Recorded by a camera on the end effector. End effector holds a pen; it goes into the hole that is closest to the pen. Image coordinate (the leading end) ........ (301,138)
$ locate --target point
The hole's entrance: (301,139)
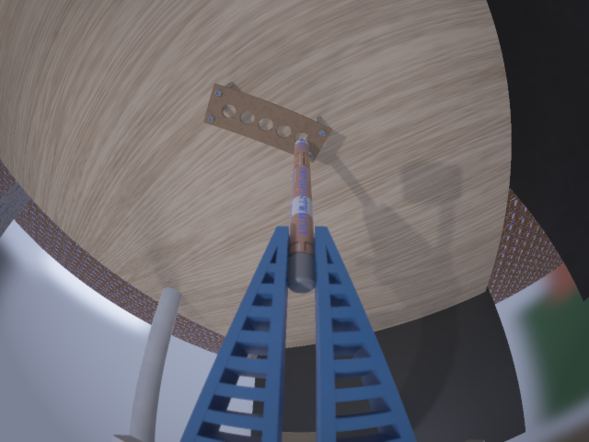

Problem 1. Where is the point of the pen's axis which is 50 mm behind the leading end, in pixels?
(301,172)

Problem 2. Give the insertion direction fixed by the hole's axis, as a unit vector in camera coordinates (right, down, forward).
[0.02, -0.69, 0.72]

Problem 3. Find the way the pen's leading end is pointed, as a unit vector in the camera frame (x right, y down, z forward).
[0.02, -0.69, 0.73]

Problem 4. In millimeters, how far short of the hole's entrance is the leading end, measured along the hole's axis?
0.2 mm

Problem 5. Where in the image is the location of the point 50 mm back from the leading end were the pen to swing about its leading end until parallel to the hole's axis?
(301,172)

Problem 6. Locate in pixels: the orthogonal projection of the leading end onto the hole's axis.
(301,139)

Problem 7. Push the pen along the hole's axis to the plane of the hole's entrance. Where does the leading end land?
(301,138)

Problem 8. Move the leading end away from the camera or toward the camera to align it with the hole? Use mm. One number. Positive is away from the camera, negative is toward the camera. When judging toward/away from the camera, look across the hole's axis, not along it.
0.4

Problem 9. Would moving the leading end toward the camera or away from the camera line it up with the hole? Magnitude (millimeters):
away, 0.4 mm
